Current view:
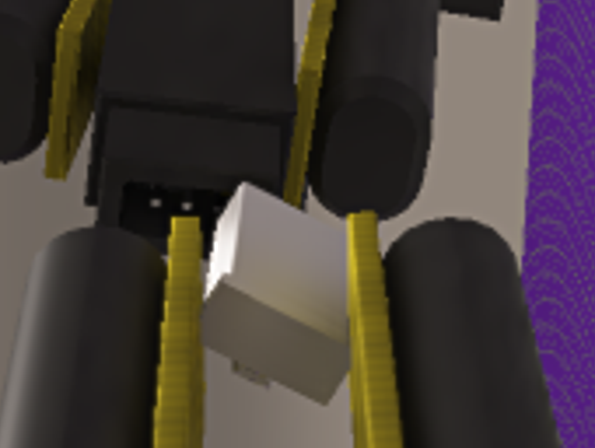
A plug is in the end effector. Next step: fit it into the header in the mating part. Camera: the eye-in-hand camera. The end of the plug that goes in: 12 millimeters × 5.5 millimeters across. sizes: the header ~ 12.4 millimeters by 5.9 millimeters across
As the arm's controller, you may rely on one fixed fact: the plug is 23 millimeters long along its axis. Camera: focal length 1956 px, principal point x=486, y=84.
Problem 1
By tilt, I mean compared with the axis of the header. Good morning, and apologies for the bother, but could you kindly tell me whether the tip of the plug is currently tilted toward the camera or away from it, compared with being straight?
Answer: Away
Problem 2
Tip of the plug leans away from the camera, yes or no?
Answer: Yes
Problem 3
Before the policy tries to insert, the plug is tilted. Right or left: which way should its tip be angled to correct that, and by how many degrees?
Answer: Left, 2.7 degrees
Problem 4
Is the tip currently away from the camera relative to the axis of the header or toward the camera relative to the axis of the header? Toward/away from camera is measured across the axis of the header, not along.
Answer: Away
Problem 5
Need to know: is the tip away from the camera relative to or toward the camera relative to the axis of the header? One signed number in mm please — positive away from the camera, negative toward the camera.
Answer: 0.7
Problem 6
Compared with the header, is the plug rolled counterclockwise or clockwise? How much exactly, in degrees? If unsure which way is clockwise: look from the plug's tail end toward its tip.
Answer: Clockwise, 21.6 degrees
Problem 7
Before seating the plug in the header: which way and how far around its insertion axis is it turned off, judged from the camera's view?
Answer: clockwise 21.6°
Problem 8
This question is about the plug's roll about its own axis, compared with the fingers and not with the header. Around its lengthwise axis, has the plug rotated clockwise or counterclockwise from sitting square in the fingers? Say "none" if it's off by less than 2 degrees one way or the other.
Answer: Clockwise
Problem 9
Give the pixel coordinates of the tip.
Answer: x=284, y=231
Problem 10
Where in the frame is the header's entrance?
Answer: x=185, y=213
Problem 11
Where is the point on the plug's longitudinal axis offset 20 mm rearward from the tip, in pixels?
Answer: x=276, y=326
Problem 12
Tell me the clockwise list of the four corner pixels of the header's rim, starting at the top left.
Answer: x=123, y=180, x=254, y=194, x=246, y=246, x=117, y=233
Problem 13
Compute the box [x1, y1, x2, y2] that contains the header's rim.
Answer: [117, 180, 254, 246]
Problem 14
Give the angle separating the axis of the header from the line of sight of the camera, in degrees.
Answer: 30.7 degrees
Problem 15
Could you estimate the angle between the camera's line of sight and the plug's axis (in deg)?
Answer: 24.5 degrees
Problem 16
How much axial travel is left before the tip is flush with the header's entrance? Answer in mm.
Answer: 1.7 mm
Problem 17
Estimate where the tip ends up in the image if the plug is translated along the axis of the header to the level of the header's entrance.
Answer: x=284, y=222
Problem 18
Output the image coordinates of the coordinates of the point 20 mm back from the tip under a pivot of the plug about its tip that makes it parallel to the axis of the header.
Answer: x=286, y=350
